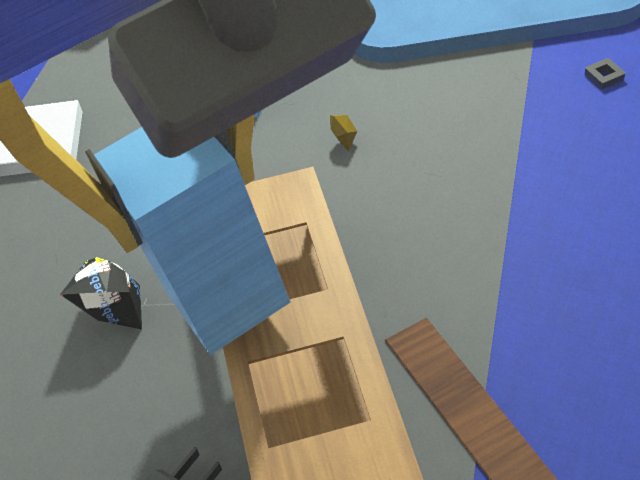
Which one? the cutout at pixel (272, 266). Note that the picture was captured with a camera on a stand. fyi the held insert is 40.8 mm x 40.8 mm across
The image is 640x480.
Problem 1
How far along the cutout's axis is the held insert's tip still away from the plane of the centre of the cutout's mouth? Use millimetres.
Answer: 10.2 mm
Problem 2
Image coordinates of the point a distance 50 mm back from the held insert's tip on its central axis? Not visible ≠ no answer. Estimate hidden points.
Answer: (193, 227)
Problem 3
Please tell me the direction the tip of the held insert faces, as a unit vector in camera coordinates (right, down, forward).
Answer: [0.19, 0.61, 0.77]
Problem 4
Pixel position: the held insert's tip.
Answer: (228, 298)
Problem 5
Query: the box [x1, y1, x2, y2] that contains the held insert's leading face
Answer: [167, 246, 290, 355]
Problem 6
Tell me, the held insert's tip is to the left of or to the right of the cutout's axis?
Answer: left
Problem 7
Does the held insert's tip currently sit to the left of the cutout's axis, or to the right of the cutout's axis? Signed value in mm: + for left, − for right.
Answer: +23.0
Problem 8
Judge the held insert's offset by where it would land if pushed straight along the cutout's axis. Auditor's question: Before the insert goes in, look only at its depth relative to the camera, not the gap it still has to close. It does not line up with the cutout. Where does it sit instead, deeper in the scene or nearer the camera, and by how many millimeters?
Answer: Nearer the camera, 19.9 mm
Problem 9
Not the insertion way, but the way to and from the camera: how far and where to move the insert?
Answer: 19.9 mm farther from the camera
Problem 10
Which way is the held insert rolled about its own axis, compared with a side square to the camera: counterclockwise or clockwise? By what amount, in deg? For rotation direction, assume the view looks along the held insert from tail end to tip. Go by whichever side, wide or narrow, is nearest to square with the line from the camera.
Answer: counterclockwise, 9 deg
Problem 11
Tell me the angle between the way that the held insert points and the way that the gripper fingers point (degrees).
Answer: 4 deg
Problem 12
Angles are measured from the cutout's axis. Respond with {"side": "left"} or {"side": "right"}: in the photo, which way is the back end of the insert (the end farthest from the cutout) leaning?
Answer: {"side": "left"}
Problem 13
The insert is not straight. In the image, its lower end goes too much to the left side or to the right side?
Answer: right
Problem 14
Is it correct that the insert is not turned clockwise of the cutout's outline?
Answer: Yes
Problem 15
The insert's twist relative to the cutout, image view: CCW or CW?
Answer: CCW
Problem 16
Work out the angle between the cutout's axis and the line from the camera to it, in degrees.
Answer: 39 deg
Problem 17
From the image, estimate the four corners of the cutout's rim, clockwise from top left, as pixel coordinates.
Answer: (220, 243), (306, 222), (328, 289), (236, 313)
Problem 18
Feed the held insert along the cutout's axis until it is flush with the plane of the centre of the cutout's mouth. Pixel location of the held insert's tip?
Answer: (231, 312)
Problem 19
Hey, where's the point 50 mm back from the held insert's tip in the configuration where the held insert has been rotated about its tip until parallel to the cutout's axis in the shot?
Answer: (206, 223)
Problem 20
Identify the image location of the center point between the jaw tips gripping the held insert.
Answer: (179, 198)
